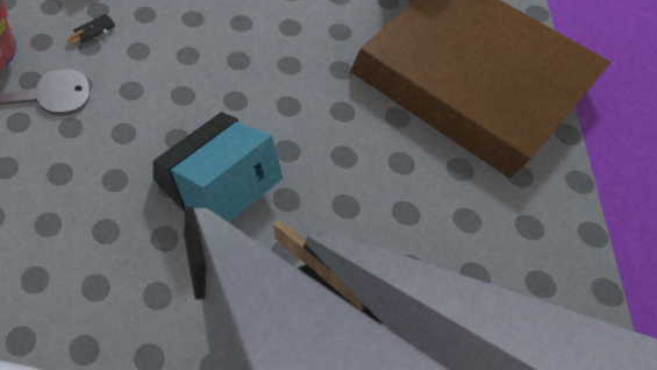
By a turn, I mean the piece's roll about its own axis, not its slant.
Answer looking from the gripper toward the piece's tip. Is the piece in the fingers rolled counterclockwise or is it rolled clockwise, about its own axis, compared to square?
counterclockwise
